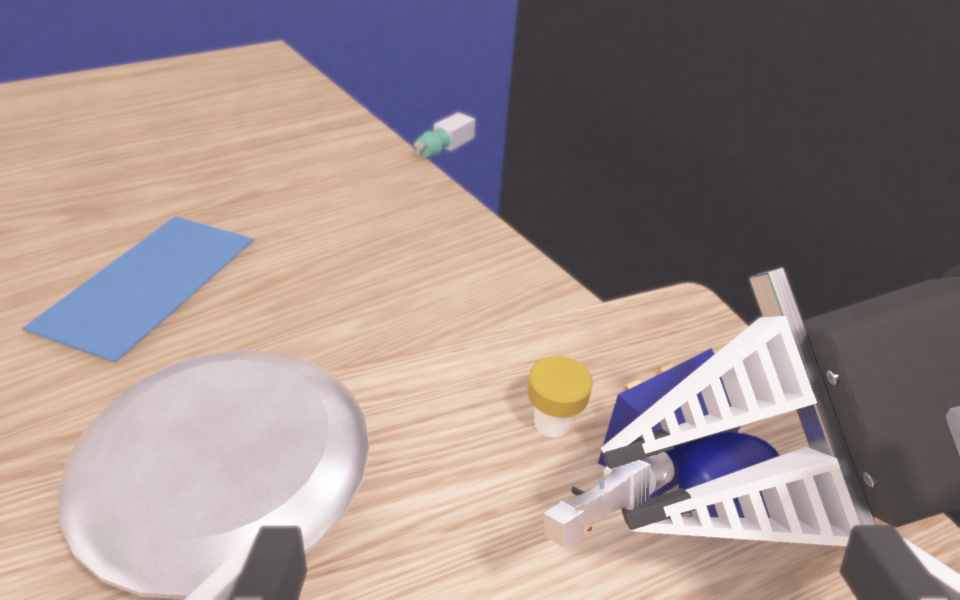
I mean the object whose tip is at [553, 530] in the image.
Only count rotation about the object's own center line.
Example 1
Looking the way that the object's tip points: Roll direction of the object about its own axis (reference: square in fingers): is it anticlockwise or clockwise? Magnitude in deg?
Anticlockwise, 24.5 degrees
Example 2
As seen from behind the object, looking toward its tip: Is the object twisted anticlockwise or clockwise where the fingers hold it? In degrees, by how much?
Anticlockwise, 24.5 degrees
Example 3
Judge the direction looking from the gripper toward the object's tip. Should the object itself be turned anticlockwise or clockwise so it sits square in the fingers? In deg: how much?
Clockwise, 24.5 degrees
